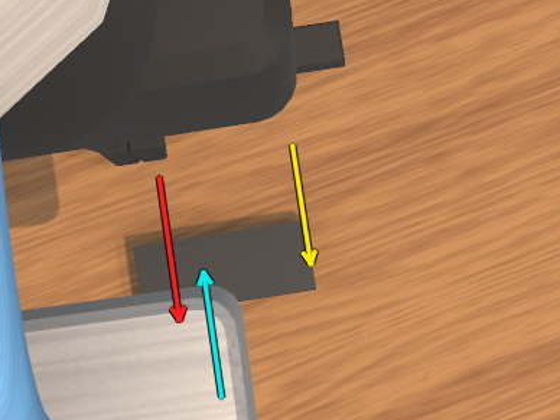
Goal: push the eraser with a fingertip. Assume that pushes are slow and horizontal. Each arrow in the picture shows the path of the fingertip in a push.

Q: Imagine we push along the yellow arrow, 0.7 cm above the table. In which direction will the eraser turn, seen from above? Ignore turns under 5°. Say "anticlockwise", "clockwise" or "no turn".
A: clockwise
